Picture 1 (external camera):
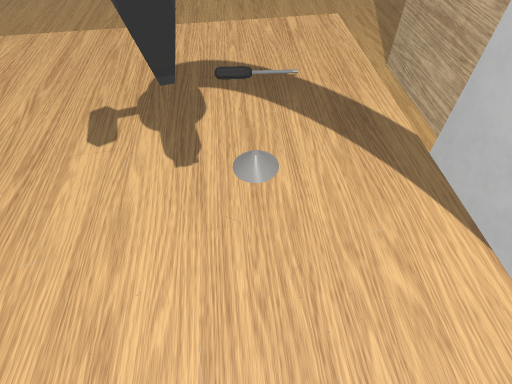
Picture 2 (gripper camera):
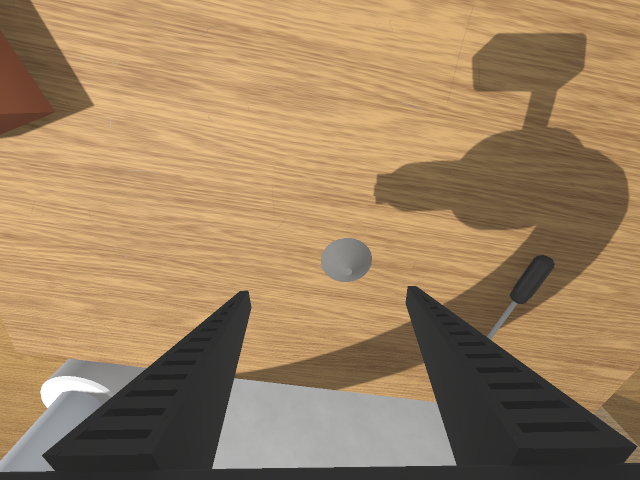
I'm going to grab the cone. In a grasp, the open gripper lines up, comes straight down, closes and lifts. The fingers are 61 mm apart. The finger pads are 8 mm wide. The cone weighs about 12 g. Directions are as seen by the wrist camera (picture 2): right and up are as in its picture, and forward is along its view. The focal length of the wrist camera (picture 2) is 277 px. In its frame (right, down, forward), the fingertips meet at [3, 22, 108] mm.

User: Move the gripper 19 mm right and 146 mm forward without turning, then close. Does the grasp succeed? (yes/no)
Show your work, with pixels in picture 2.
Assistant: Open fingertips: [310, 265] and [377, 263]
Their height above the table: 4 mm
Way in: clear.
The fingers overlap it by 14 mm from their tips.
They meet a corner or a slope.
That's too steep for friction to hold.
Answer: no

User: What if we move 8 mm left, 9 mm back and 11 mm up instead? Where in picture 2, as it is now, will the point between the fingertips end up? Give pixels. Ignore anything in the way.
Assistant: [306, 270]

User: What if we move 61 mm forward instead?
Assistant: [324, 276]
